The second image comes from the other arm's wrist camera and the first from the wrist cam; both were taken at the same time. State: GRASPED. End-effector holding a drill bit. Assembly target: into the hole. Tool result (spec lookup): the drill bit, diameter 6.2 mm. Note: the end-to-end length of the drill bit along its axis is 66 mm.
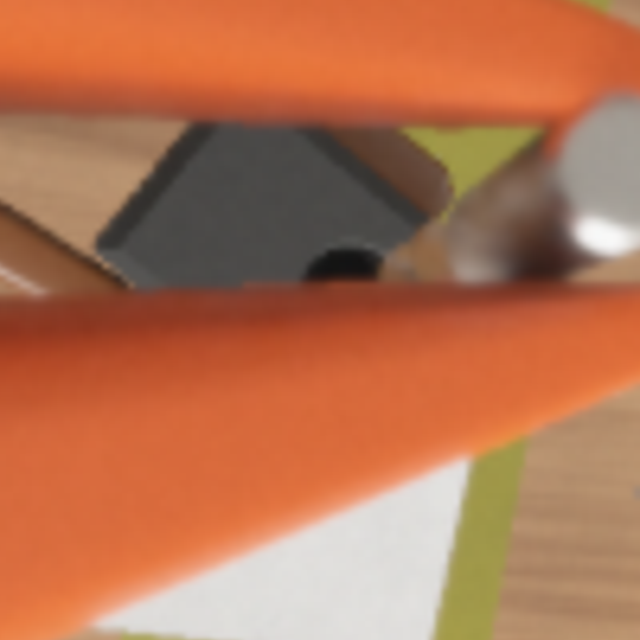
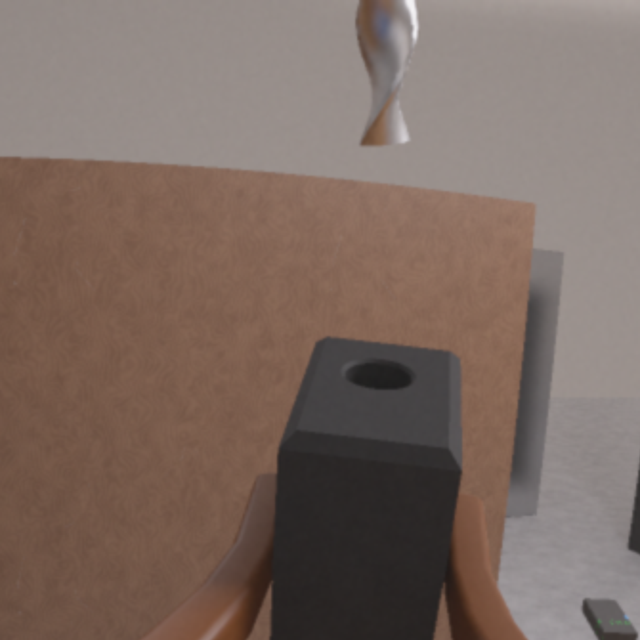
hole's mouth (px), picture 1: (350, 297)
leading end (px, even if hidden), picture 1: (416, 292)
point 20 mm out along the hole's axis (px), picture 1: (380, 308)
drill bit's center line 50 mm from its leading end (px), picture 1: (550, 211)
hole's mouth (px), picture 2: (378, 373)
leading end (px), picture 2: (384, 141)
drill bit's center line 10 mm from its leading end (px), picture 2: (385, 48)
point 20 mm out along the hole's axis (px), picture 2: (397, 202)
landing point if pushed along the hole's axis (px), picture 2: (361, 369)
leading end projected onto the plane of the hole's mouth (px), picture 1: (372, 280)

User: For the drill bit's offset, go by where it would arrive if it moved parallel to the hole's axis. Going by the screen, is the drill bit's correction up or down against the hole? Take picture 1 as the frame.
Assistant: The correction is down on the screen.

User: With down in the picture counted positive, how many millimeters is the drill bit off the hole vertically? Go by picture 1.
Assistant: -1.3 mm

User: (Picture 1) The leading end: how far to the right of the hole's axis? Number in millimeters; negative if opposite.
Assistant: 1.7

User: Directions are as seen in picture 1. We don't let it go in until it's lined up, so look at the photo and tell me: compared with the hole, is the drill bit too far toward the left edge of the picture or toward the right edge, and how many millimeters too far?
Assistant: Toward the right edge, 1.7 mm

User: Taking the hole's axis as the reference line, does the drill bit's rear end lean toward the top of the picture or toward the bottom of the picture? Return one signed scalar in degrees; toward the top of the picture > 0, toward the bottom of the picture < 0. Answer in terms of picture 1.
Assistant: 6
